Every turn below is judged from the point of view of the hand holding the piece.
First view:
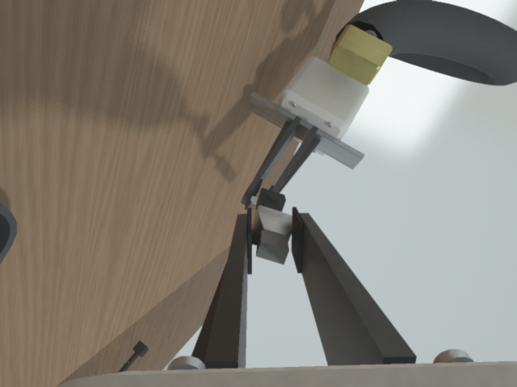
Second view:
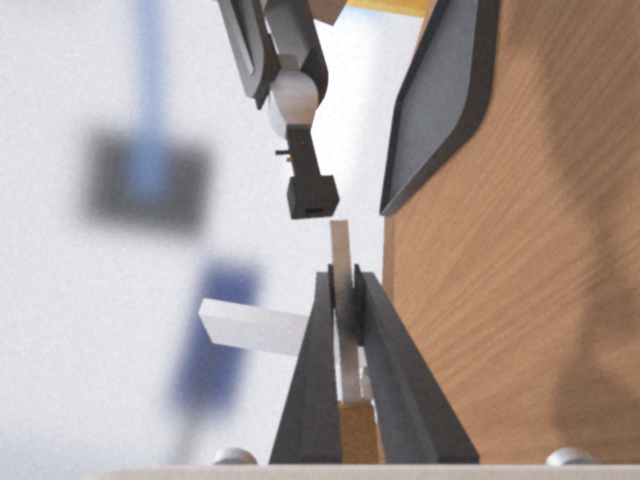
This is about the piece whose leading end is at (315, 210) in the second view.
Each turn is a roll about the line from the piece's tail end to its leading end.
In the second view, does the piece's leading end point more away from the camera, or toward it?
Toward
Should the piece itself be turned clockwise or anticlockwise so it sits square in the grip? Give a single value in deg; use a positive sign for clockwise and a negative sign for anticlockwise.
-18.2
